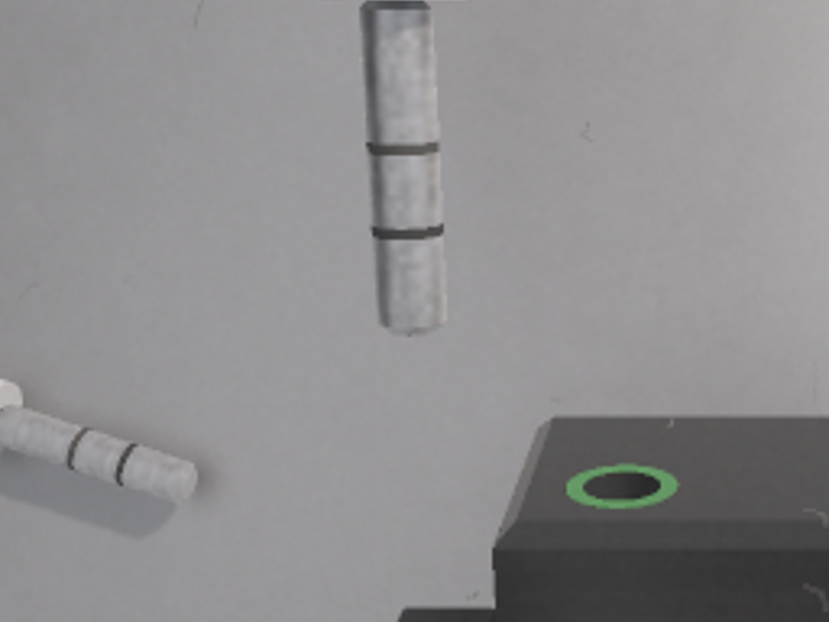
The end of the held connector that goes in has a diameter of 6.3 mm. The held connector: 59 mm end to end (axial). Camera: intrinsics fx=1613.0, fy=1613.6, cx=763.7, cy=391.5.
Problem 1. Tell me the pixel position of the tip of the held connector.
(412, 330)
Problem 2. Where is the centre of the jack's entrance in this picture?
(622, 486)
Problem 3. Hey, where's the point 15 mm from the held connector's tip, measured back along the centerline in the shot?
(404, 168)
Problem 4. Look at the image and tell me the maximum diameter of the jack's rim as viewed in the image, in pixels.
78
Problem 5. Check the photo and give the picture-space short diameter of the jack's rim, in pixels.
30
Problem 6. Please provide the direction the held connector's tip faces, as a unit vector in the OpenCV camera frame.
[-0.01, 0.97, 0.26]
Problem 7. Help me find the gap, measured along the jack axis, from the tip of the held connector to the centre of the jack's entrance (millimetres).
10.0
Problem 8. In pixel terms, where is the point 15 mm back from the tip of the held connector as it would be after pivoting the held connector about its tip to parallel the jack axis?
(400, 170)
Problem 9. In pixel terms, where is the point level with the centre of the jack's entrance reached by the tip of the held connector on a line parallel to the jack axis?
(420, 431)
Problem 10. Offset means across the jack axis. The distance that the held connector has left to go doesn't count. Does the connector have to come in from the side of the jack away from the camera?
Yes
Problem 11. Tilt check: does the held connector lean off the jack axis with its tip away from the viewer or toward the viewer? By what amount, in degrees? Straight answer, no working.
4° toward
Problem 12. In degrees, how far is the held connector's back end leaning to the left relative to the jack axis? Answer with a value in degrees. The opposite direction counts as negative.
-1
